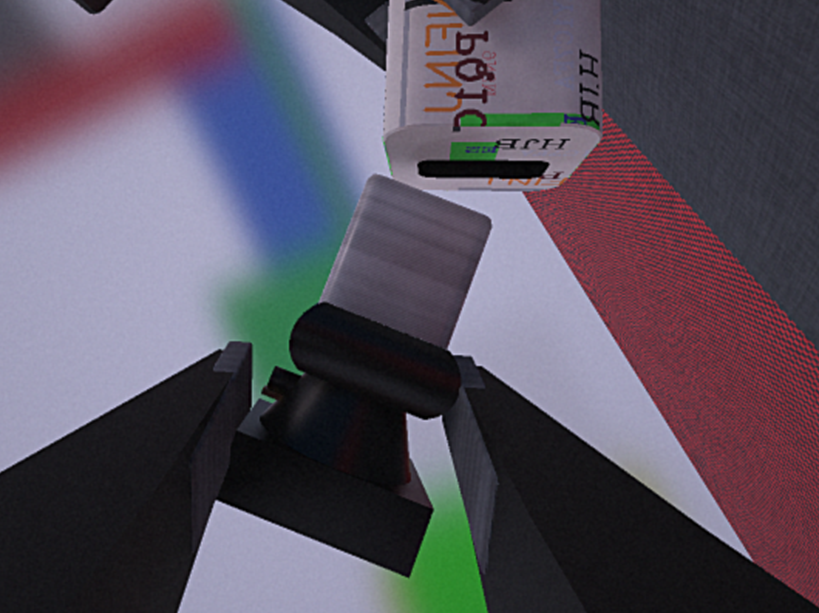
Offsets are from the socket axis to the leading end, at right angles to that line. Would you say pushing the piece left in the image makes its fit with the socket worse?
Yes
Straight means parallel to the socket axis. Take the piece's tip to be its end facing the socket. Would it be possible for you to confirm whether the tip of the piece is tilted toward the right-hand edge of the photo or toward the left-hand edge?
It is tilted toward the right-hand edge.
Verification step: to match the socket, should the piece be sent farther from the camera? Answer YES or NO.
YES
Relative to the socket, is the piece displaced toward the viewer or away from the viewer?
Toward the viewer
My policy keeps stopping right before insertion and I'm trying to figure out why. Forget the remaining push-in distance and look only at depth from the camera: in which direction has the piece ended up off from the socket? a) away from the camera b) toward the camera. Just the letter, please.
b
